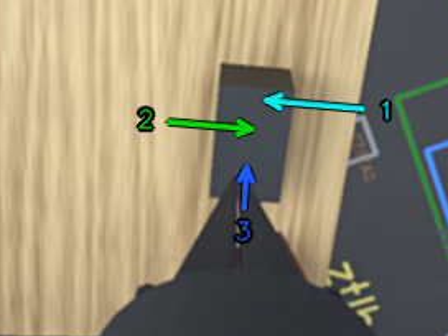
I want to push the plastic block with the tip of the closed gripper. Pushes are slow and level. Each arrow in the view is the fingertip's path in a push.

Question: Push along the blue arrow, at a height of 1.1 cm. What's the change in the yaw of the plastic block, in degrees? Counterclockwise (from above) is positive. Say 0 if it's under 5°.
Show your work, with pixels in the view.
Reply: The push goes from (244, 208) to (246, 167).
In the view, it goes mostly up.
The center of mass is at (249, 132).
The push's line passes through the center of mass.
Pushing up, through the center of mass, slides it with almost no turn.
Answer: 0
